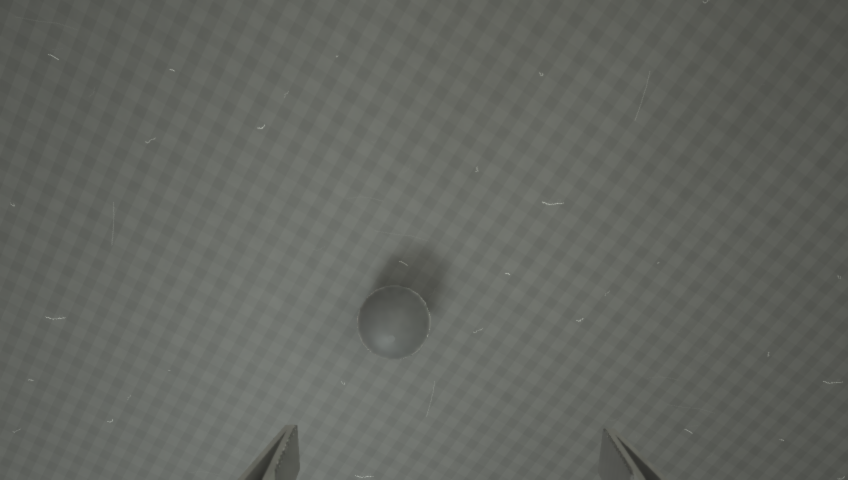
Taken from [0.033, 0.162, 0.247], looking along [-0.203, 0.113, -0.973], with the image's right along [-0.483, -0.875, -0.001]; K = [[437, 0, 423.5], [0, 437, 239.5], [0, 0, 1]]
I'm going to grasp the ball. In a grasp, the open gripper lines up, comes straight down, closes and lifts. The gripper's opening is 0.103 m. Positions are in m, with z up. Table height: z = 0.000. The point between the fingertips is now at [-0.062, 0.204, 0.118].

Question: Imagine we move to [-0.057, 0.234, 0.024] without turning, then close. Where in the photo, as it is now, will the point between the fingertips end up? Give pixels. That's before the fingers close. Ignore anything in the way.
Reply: [388, 345]

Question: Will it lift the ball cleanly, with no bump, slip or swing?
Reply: Yes

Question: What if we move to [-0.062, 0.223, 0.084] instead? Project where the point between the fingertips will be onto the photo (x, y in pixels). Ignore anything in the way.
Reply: [406, 410]

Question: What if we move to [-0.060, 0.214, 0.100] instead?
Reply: [421, 422]

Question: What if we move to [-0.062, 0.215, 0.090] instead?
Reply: [423, 410]

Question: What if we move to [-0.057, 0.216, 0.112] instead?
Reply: [413, 439]

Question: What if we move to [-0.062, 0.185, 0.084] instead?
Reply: [485, 371]

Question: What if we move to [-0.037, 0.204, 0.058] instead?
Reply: [416, 316]

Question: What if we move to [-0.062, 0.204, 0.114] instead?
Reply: [449, 440]

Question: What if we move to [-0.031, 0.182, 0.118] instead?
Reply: [464, 348]
